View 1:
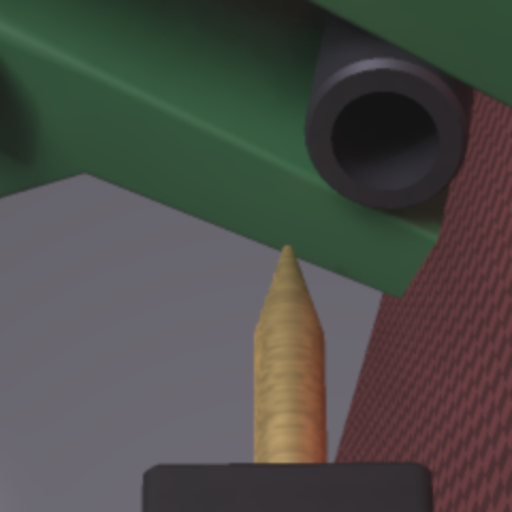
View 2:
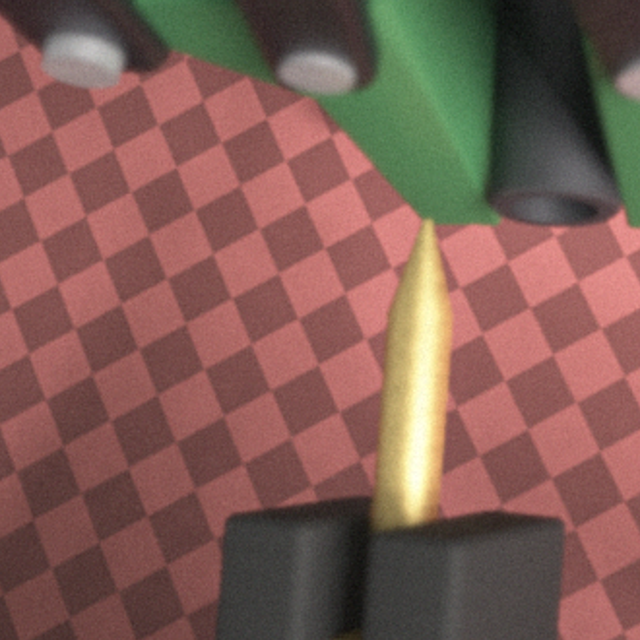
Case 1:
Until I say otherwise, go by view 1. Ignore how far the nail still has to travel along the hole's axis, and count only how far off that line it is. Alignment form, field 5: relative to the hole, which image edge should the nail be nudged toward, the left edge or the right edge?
Right edge
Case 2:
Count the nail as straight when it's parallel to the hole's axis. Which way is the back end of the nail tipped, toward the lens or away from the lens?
Away from the lens
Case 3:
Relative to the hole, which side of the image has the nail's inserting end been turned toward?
Left
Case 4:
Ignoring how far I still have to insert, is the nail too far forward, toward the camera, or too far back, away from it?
It's too far back.
